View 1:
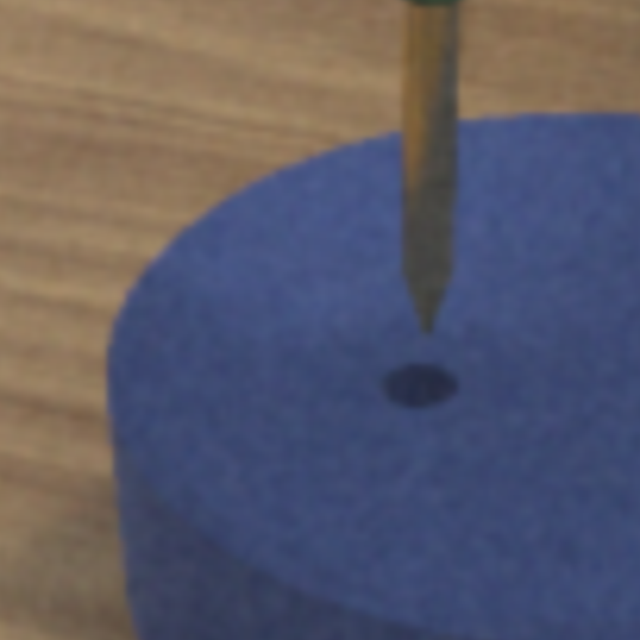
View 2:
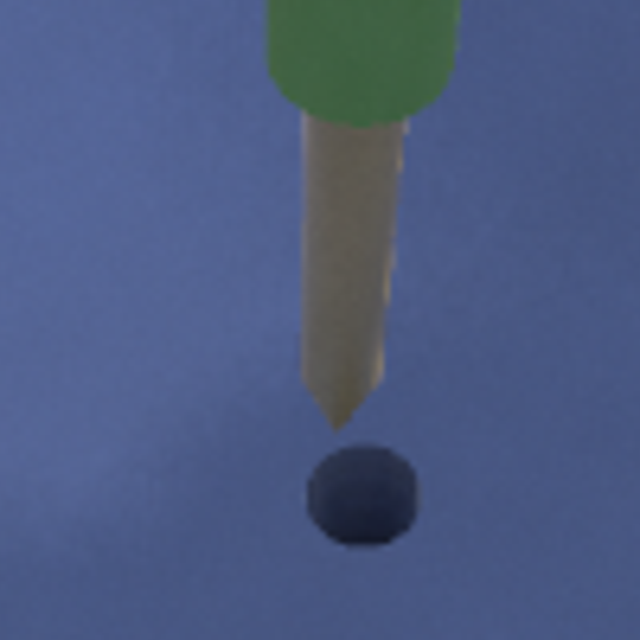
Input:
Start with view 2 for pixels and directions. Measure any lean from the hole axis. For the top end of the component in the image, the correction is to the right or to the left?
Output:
left

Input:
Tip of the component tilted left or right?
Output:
Left

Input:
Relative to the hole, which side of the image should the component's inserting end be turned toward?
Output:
Right

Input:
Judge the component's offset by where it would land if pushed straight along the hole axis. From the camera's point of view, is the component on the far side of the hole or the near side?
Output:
The far side

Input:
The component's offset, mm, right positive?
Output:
-1.7 mm

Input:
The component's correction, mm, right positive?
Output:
1.7 mm

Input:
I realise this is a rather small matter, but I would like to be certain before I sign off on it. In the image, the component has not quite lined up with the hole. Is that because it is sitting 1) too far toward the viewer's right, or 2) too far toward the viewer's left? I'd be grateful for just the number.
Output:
2
